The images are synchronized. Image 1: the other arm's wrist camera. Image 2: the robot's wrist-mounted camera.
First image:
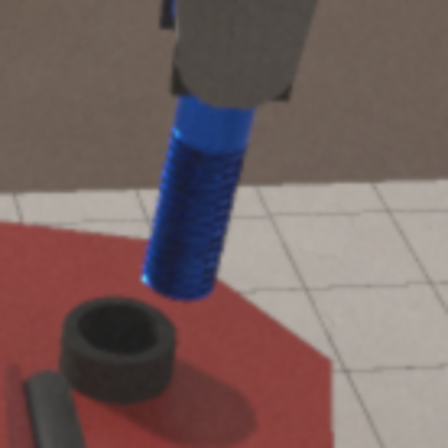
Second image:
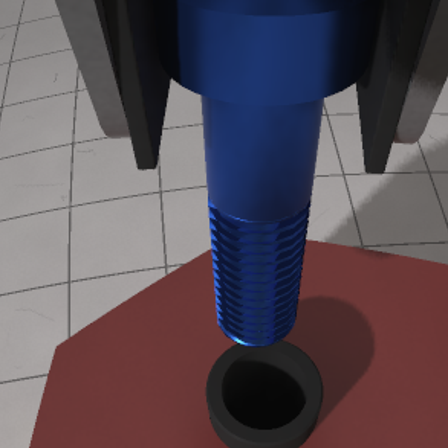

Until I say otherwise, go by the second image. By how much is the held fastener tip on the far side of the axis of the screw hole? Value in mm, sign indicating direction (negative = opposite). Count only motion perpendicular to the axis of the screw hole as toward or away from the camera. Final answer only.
8.4
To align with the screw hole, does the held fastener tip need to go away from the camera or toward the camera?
toward
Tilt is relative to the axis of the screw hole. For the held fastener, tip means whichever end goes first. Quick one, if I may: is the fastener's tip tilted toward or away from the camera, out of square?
Toward
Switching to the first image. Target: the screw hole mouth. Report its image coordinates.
(120, 328)
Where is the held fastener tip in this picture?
(178, 281)
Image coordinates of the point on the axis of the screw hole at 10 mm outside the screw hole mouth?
(125, 276)
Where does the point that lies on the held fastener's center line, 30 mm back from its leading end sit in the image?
(214, 116)
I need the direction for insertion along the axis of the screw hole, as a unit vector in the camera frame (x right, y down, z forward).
[-0.07, 0.86, 0.51]
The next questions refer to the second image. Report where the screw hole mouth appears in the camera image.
(264, 389)
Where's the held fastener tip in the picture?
(256, 314)
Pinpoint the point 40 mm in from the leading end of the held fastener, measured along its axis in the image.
(262, 96)
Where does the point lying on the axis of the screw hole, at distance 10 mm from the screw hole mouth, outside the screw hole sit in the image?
(266, 362)
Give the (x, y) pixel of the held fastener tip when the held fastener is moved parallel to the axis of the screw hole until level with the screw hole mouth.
(256, 340)
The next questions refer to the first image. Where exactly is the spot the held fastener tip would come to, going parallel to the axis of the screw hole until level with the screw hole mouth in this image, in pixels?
(172, 325)
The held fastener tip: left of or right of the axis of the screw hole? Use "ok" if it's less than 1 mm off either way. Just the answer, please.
right
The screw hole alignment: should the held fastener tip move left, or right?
left
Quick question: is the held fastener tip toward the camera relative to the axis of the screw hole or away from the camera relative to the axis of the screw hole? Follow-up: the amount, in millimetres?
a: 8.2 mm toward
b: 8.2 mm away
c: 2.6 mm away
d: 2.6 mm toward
c
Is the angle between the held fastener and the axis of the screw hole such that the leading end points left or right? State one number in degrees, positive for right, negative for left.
-4
